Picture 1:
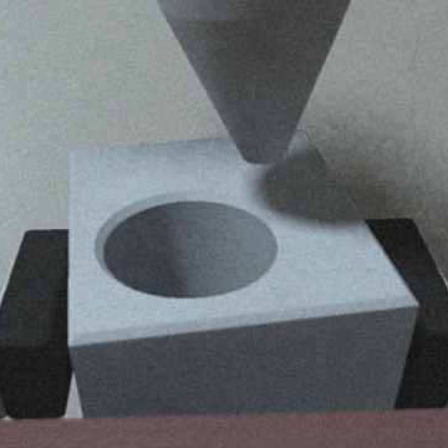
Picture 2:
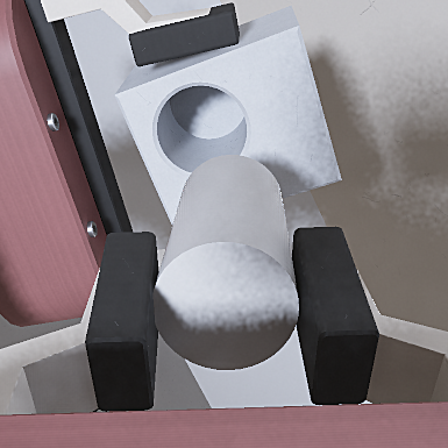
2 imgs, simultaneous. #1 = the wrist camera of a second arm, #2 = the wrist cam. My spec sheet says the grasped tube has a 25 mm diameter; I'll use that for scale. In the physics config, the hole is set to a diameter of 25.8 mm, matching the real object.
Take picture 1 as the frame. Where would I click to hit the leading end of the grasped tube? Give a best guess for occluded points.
[263, 154]
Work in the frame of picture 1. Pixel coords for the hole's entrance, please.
[189, 238]
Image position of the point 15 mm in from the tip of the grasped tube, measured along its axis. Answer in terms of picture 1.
[258, 49]
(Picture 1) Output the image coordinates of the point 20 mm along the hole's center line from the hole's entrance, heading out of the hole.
[184, 107]
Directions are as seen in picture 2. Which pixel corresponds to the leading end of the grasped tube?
[233, 177]
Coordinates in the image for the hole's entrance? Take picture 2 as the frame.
[201, 133]
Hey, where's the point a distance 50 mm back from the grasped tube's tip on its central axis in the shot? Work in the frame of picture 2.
[228, 250]
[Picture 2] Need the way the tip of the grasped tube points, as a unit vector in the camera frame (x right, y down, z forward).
[0.05, -0.46, 0.89]
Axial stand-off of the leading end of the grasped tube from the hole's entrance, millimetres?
9.5 mm
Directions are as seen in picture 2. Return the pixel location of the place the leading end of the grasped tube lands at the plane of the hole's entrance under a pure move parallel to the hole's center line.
[234, 164]
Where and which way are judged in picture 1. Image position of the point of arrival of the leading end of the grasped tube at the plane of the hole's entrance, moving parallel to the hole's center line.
[261, 210]
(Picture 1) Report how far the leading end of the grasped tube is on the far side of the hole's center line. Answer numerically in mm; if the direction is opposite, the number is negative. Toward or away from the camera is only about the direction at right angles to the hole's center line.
+7.7
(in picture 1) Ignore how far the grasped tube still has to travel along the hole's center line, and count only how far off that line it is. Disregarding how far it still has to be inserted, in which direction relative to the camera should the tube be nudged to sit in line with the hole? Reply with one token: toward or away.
toward
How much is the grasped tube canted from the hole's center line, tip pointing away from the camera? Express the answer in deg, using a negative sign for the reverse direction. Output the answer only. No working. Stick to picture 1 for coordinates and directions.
-1
